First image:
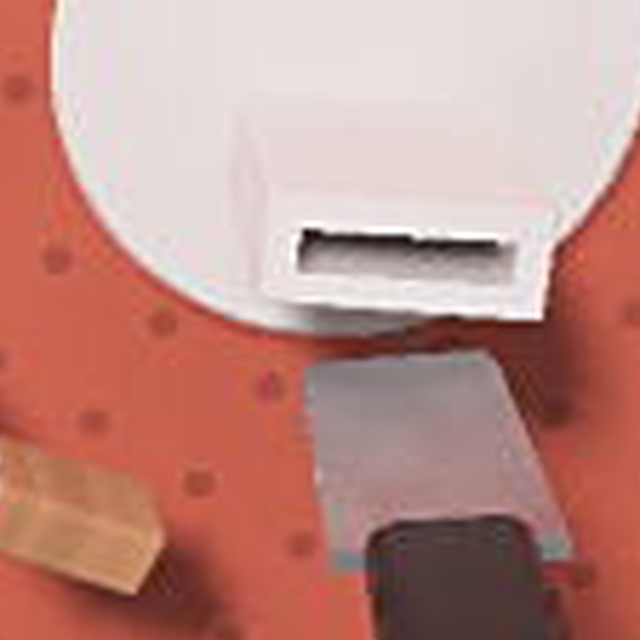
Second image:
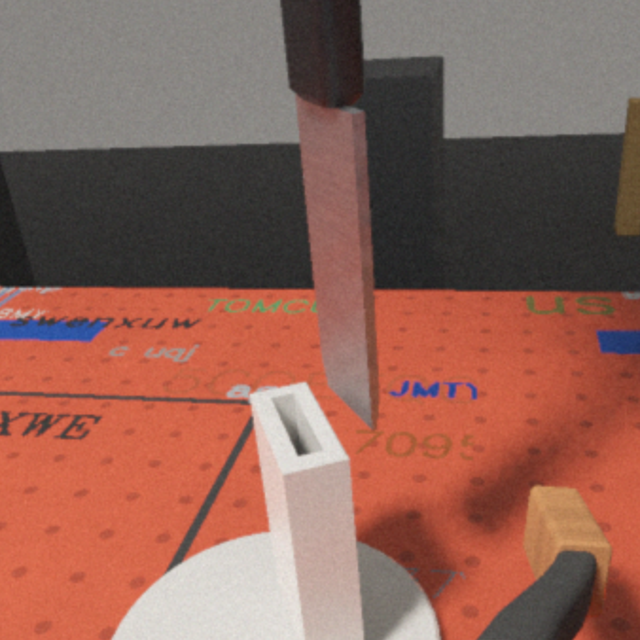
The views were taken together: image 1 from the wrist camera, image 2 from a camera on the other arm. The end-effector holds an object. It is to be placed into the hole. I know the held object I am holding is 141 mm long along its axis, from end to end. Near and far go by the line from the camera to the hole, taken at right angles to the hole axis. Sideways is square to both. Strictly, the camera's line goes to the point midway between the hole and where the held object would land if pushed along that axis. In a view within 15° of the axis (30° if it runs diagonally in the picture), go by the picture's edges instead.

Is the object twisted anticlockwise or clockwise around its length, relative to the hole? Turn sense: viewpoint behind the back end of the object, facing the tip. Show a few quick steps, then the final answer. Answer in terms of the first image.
Across its tip, its midline runs from (306, 368) to (482, 354)
Matched to the hole, that would run from (306, 354) to (482, 369)
So it's rolled about 10° anticlockwise
Answer: Anticlockwise

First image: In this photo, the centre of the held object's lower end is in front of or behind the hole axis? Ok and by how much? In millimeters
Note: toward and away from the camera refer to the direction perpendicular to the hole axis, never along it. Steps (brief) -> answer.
The first image: tip at (393, 361), hole at (406, 257)
The second image: tip at (351, 407), hole at (295, 422)
Let g be the gap along the axis, d the offset away from the first image's camera, and s the offset to the right in the first image
s ≈ -5.6 mm
In the first image it looks 9.8 mm out along the axis: 0.3 g + 0.95 d + 0.03 s = 9.8
In the second image it looks 1.7 mm out along the axis: 0.85 g + 0.34 d + 0.41 s = 1.7
Solving: g = 0.6 mm, d = 10.3 mm
Answer: 10.3 mm behind

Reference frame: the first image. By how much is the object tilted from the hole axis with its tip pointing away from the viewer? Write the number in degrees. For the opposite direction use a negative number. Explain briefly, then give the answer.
If it were straight, the object would be seen about 19° from end-on
It's seen about 18° from end-on
Its back end leans 19 - 18 = 1° toward the viewer, so its tip points away from the viewer
Answer: 1
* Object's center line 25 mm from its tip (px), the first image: (414, 433)
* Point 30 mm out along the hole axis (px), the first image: (446, 340)
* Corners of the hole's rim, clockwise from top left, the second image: (270, 397), (293, 392), (323, 450), (297, 456)
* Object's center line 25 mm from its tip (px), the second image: (342, 293)
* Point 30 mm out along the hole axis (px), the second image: (278, 279)
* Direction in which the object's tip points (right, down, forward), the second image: [0.07, 0.85, 0.52]
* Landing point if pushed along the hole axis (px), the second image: (351, 409)
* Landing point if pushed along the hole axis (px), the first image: (393, 359)
